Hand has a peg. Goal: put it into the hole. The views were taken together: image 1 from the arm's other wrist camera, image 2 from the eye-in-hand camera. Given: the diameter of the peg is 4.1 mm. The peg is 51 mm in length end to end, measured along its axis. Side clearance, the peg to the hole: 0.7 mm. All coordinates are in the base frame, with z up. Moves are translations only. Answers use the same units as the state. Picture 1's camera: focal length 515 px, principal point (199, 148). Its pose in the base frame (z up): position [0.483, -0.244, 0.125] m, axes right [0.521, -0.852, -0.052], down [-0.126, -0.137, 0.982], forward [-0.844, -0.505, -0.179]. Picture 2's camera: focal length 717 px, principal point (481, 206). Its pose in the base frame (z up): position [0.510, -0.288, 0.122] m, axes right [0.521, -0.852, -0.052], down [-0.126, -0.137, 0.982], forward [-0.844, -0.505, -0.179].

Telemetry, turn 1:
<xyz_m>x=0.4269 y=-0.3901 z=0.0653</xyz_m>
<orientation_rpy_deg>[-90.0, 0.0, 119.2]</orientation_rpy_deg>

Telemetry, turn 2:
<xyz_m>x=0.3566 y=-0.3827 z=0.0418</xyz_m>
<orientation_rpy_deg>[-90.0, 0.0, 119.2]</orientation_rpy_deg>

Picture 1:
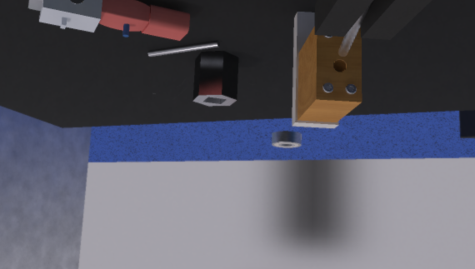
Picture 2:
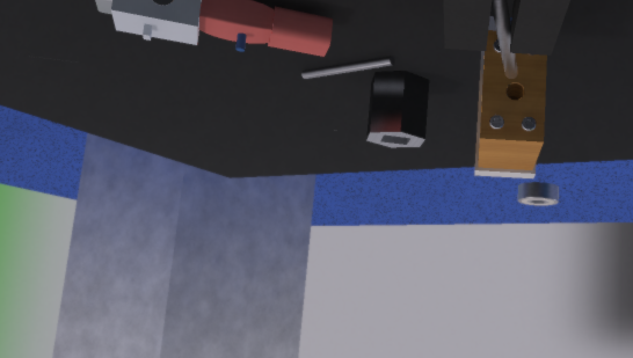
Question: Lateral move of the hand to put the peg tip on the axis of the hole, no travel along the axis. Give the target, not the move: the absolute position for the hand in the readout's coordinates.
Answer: x=0.3576 y=-0.3844 z=0.0437
